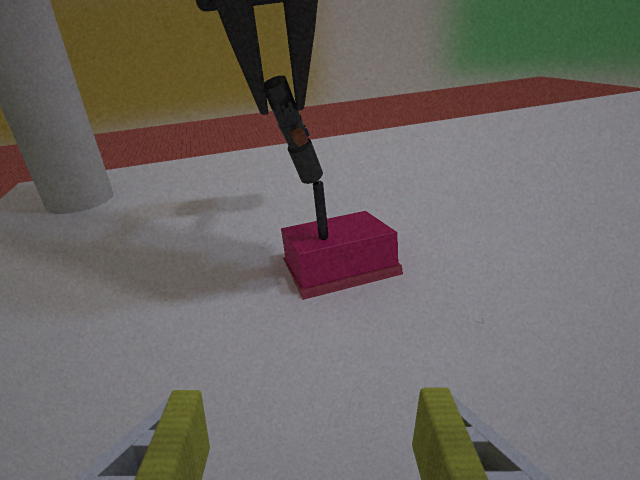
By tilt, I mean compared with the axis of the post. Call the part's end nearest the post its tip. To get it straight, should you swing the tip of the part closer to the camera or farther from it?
closer
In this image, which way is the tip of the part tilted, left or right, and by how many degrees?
Right, 13 degrees
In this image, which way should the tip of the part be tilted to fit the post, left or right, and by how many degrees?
Left, 13 degrees
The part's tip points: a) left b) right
b
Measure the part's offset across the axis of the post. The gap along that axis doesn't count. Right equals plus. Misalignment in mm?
-2.9 mm
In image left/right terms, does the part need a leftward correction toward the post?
No
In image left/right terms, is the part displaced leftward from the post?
Yes
